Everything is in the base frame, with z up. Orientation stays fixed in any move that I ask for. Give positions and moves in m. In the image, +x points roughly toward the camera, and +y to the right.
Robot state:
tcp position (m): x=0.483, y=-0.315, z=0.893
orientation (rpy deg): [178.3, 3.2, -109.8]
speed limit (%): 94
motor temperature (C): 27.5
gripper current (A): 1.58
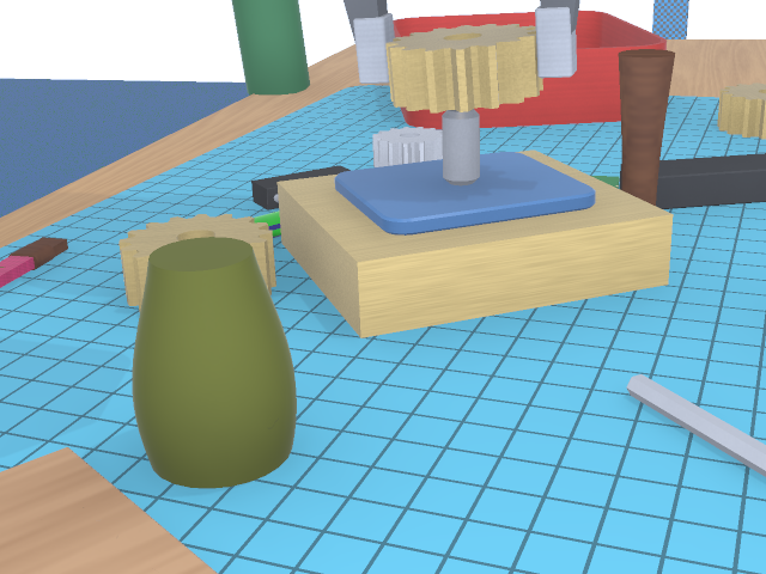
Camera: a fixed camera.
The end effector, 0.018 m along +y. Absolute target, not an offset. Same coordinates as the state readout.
x=0.483, y=-0.297, z=0.893
